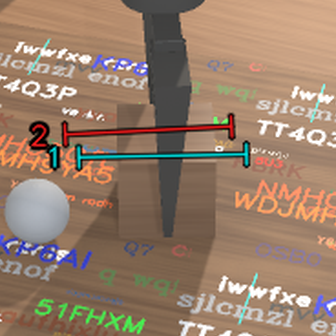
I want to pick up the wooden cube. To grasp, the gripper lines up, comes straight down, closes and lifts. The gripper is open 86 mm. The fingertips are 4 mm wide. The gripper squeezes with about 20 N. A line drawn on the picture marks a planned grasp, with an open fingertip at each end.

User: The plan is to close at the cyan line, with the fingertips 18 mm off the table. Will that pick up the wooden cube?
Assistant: Yes.
